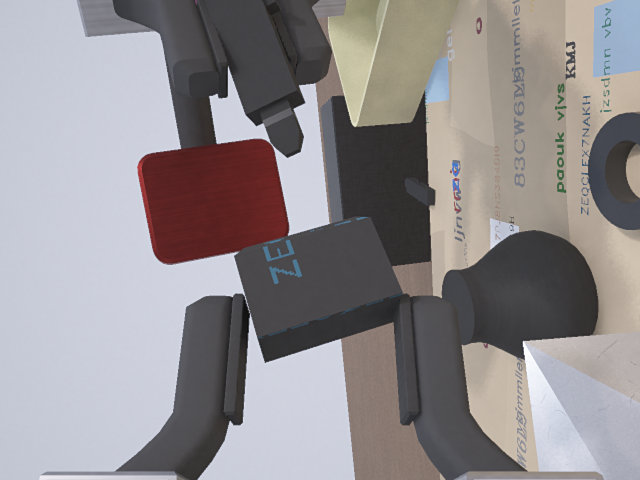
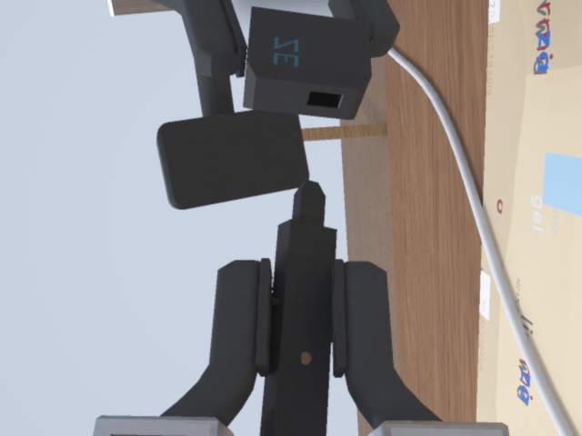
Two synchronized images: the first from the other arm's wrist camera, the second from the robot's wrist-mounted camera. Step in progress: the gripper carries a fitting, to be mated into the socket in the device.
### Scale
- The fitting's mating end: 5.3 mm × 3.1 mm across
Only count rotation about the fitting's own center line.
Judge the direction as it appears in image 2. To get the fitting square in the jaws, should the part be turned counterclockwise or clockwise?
Counterclockwise
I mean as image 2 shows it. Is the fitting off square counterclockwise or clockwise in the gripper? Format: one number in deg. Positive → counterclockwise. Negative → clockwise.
-29
